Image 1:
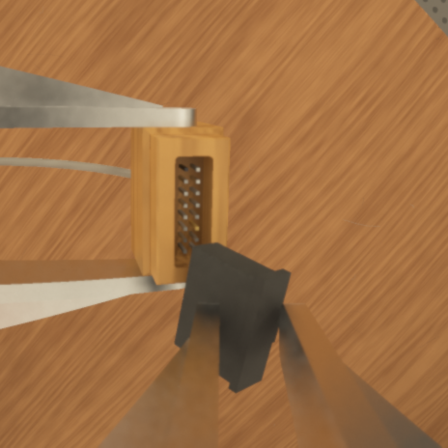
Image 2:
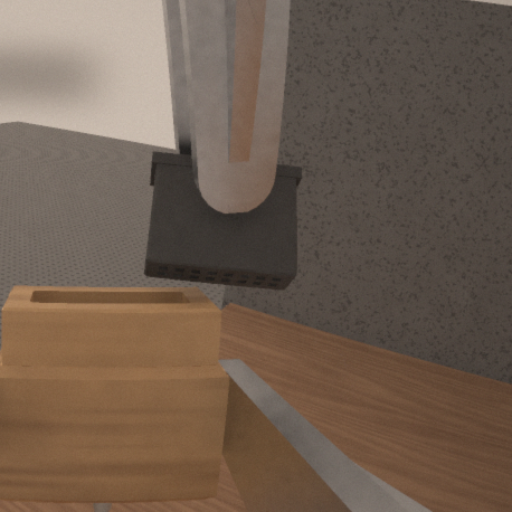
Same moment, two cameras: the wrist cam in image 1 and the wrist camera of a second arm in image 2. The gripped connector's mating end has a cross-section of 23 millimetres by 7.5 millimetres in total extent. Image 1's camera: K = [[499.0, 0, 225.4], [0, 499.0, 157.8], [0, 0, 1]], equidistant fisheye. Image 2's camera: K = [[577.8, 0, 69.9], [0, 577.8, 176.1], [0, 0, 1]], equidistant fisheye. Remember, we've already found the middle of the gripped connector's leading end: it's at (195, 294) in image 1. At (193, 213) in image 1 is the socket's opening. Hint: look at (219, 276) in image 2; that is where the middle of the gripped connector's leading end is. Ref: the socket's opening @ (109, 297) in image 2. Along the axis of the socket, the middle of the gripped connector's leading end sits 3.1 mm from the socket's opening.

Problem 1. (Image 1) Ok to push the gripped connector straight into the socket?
Not yet. Tilt the gripped connector's tail end 29 degrees to the left and 9 degrees toward the top of the picture, pivoting on its leading end. Roll it 7 degrees anticlockwise, as seen from its tail end. Move the gripped connector 0.7 mm to the right and 16.6 mm toward the top of the picture. Then guide it straight in.

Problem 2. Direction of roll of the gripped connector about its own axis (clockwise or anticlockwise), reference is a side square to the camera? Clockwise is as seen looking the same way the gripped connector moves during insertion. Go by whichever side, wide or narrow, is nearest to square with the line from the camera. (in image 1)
anticlockwise

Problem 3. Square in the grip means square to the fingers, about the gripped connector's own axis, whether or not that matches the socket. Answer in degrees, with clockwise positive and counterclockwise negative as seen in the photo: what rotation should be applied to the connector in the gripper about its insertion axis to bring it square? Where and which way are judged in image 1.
-15°
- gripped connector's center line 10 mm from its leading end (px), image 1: (230, 315)
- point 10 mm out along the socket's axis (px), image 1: (206, 225)
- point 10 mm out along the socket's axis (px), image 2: (111, 231)
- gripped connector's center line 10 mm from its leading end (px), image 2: (222, 217)
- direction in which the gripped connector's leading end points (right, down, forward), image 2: [-0.16, 0.87, -0.46]
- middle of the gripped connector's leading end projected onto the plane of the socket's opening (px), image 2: (218, 296)
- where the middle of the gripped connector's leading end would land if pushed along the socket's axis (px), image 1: (191, 288)
